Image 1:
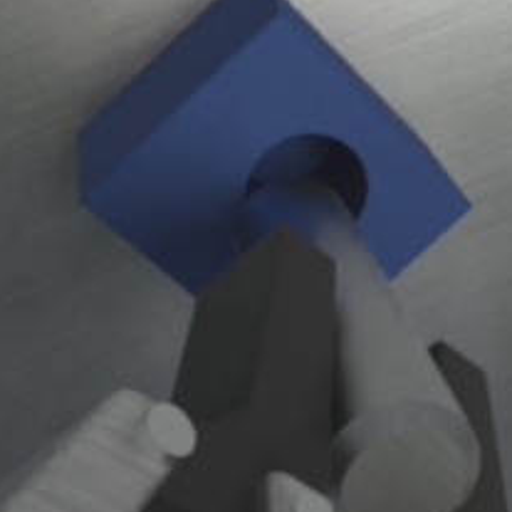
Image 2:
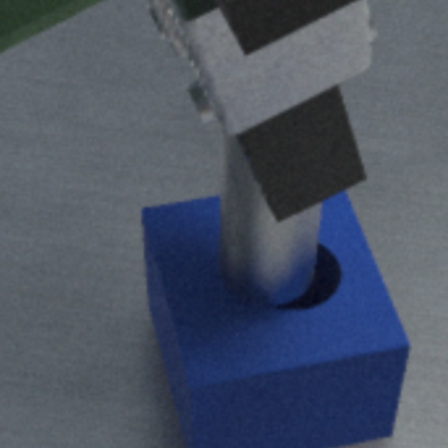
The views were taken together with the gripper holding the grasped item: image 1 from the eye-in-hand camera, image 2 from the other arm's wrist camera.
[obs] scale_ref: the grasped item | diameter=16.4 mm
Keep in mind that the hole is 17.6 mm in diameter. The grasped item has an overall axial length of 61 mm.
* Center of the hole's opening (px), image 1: (307, 192)
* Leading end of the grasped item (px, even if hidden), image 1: (289, 226)
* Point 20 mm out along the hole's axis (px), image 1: (336, 254)
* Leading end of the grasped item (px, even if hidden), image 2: (265, 276)
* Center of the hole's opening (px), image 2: (291, 272)
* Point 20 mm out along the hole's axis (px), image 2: (297, 189)
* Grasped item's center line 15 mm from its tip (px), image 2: (270, 214)
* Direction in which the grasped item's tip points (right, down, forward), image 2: [-0.03, 0.60, 0.80]
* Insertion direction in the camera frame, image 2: [-0.01, 0.59, 0.81]
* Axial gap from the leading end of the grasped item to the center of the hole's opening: 1.5 mm
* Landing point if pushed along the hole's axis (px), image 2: (265, 282)
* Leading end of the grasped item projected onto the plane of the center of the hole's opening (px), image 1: (287, 221)
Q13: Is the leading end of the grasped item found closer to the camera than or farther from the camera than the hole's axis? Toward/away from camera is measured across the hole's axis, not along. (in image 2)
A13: Closer
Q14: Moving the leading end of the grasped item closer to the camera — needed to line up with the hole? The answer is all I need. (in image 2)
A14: No
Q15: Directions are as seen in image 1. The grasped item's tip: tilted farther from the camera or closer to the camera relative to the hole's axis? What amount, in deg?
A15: Farther, 1°
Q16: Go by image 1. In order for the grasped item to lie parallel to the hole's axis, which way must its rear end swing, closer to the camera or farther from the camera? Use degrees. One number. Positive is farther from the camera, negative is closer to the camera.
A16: 1
